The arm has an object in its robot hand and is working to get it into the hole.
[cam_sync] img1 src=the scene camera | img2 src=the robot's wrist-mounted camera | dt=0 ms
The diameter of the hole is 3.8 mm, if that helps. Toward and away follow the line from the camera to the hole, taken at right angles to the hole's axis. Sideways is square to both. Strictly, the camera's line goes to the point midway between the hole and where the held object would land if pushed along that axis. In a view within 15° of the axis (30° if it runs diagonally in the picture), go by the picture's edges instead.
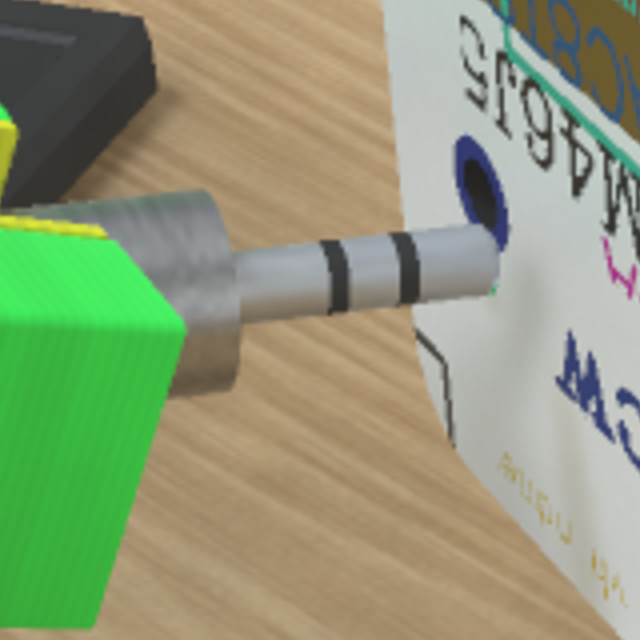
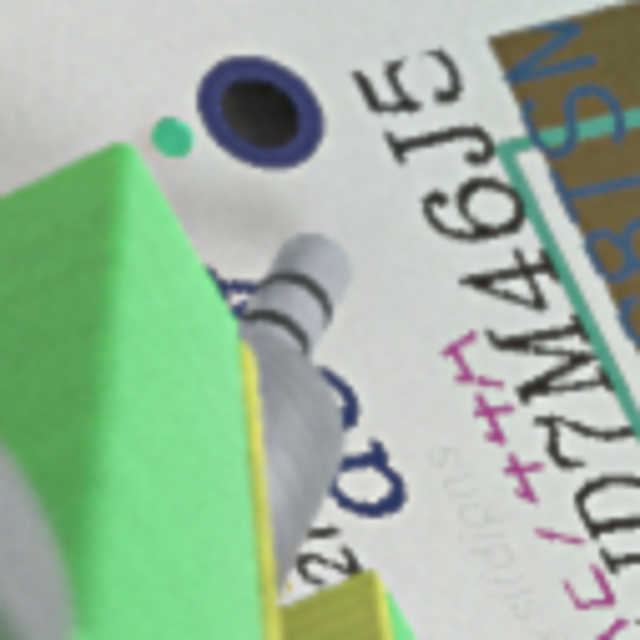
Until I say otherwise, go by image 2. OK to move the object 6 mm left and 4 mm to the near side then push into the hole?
No. Swing the object's rear end 11° to the far side, pivoting on its tip. Then make that move, and guide it straight in.
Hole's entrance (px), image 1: (481, 194)
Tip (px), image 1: (491, 258)
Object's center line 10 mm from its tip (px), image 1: (293, 281)
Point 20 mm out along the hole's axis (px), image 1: (112, 315)
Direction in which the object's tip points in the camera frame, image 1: [0.95, -0.16, 0.28]
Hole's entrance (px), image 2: (260, 113)
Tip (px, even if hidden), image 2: (317, 262)
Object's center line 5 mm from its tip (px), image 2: (287, 316)
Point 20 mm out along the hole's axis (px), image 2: (87, 400)
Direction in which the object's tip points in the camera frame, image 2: [0.32, -0.49, 0.81]
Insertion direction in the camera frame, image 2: [0.38, -0.63, 0.68]
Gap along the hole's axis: 3 mm
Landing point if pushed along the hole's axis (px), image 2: (336, 227)
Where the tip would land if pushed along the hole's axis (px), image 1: (540, 242)
